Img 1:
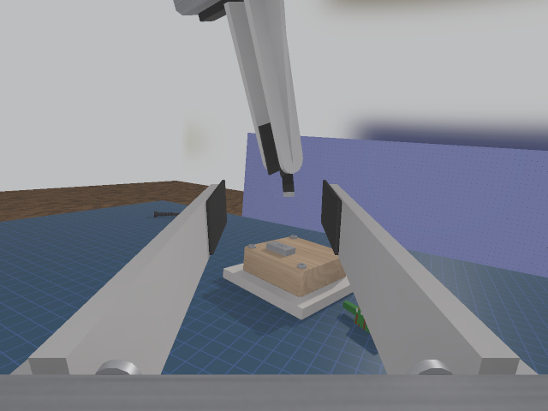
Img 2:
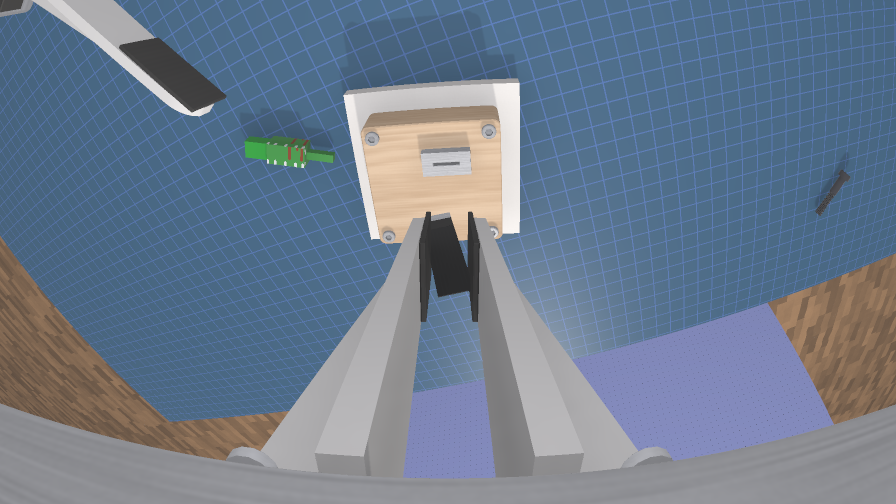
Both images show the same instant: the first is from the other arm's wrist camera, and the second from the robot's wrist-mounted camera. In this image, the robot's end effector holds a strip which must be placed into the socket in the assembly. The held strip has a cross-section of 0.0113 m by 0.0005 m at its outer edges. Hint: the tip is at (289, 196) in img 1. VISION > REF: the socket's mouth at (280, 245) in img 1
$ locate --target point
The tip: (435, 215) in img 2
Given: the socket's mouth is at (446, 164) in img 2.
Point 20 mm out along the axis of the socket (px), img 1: (282, 222)
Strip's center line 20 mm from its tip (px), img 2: (442, 242)
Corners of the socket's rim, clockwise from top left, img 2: (433, 163), (459, 162), (459, 164), (433, 166)
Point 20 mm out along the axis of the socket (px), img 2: (444, 184)
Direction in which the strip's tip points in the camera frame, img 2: [-0.15, -0.54, 0.83]
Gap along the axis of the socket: 42.1 mm
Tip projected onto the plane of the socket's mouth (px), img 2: (440, 167)
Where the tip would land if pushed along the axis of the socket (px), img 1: (284, 246)
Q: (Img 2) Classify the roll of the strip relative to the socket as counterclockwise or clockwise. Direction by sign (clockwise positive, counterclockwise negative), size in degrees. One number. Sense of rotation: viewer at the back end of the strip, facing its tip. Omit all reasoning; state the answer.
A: -3.8
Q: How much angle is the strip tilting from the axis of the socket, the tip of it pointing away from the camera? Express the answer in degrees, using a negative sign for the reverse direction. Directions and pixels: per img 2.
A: +4.7
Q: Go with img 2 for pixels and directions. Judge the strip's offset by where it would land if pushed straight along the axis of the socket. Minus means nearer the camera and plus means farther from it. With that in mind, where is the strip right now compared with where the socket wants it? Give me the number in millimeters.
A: +1.9 mm
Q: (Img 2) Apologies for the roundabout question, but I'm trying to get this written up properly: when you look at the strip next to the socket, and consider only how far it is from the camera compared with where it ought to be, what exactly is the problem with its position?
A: It's too far from the camera
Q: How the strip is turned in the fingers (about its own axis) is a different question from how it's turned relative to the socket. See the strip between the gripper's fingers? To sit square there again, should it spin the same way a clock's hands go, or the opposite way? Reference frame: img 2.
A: It should spin the same way as a clock's hands, by 8.3°.
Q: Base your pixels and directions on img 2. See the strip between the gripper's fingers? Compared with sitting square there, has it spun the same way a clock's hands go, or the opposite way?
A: It has spun the opposite way to a clock's hands, by 8.3°.
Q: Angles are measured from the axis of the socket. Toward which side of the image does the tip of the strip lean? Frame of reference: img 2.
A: Left
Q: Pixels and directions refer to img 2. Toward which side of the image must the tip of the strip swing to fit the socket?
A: Right
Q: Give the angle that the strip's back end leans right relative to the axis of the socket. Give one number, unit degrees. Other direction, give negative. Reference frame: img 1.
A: -10.2
